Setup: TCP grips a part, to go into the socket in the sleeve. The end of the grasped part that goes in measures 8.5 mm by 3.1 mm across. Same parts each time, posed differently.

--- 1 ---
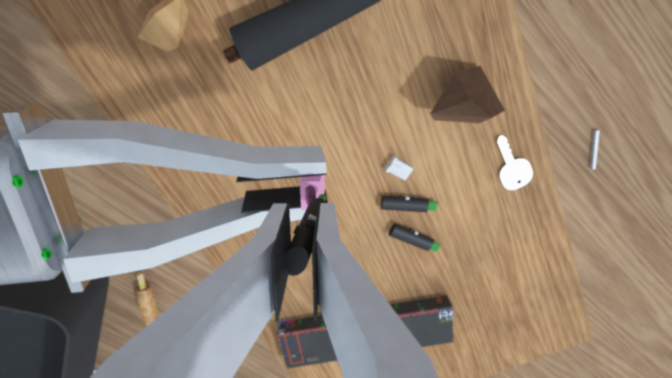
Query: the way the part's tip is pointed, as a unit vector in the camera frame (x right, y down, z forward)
[0.14, -0.41, 0.90]

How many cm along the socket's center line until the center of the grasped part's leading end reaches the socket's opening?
0.46 cm

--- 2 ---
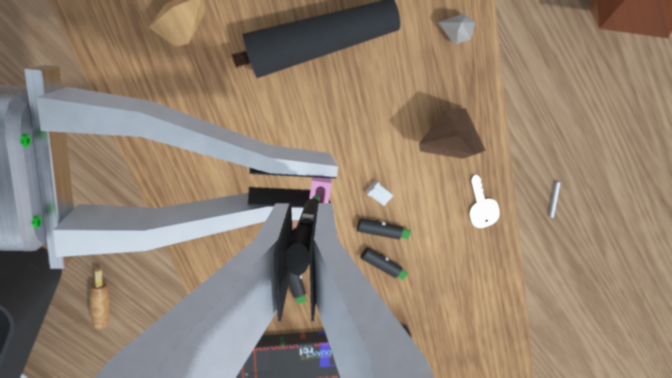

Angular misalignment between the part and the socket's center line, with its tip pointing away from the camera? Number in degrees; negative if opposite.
-3

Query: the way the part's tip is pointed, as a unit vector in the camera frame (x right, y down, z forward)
[0.09, -0.37, 0.92]

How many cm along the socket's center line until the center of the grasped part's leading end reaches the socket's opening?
1.03 cm

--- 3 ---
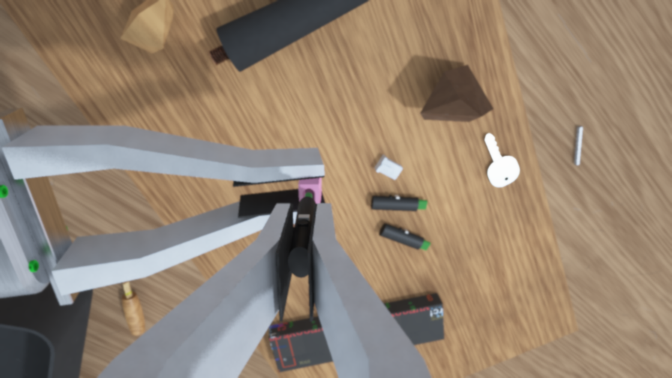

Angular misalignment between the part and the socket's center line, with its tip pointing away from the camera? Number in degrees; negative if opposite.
0

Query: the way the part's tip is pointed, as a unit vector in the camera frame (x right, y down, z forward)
[0.01, -0.42, 0.91]

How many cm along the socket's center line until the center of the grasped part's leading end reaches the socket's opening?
0.15 cm

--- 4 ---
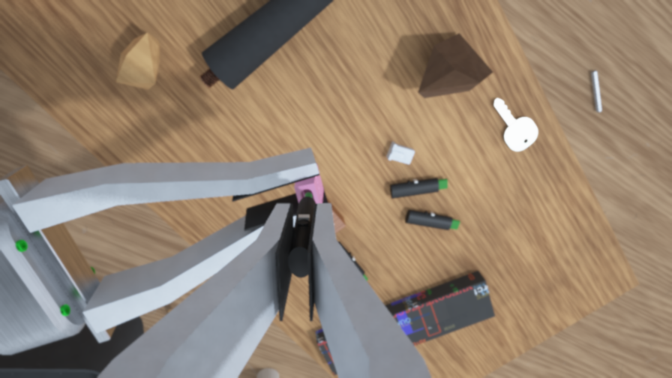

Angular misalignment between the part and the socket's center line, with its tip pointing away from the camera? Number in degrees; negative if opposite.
0

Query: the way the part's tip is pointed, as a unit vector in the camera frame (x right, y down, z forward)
[0.01, -0.42, 0.91]

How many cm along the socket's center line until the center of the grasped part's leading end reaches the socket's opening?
0.12 cm

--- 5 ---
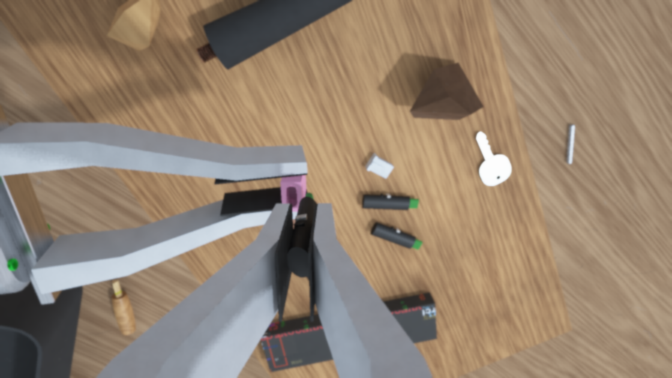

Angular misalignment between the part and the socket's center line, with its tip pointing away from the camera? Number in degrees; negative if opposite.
0

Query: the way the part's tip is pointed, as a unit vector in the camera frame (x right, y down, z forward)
[0.03, -0.42, 0.91]

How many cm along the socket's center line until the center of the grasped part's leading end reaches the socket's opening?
0.02 cm

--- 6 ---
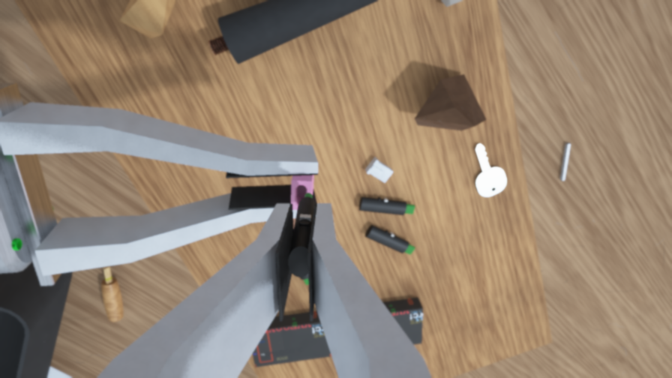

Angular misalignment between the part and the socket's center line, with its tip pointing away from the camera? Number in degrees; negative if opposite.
1

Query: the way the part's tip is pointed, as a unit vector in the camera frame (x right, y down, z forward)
[0.00, -0.41, 0.91]

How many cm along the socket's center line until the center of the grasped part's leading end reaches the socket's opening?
0.29 cm

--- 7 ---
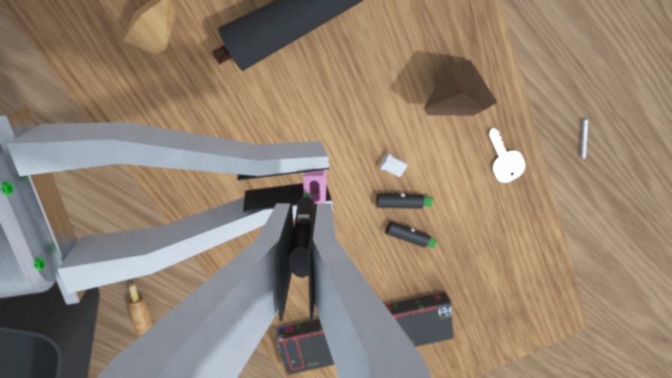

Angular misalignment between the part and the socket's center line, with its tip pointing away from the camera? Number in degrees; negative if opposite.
-1

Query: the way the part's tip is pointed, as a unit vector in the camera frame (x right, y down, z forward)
[-0.01, -0.42, 0.91]

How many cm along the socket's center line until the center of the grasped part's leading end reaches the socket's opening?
0.19 cm

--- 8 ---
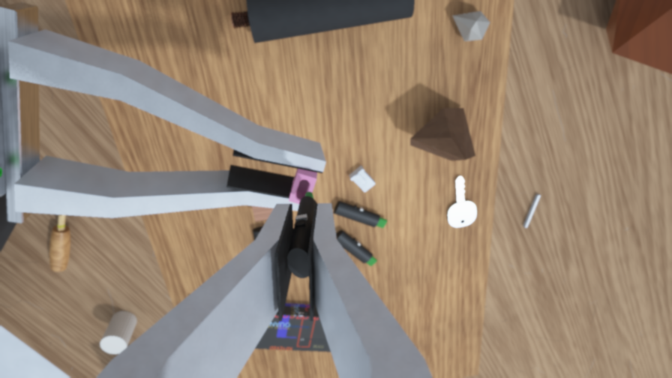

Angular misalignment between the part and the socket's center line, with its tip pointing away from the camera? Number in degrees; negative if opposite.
-1

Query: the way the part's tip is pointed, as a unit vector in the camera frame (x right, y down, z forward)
[0.03, -0.44, 0.90]

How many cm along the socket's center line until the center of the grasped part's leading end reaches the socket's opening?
0.49 cm
